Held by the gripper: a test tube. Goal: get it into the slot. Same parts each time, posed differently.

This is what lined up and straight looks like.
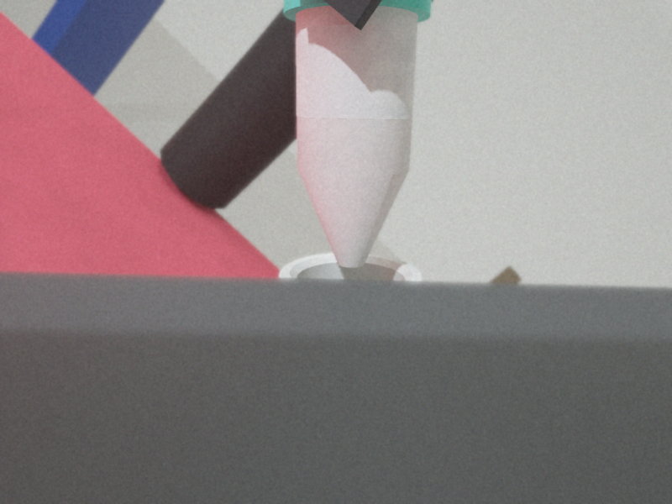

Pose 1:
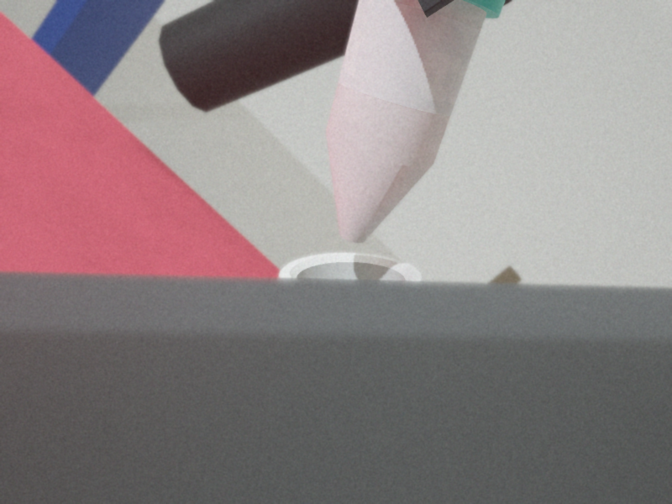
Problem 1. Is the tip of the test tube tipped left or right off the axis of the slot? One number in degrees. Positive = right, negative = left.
-15
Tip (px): [352, 237]
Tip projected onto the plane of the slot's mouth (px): [351, 267]

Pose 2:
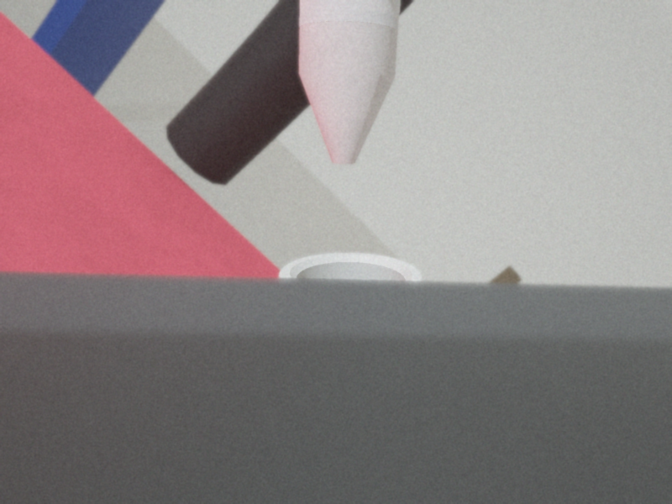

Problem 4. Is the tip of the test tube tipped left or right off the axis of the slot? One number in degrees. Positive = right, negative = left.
-1
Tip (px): [343, 163]
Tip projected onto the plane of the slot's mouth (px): [342, 244]
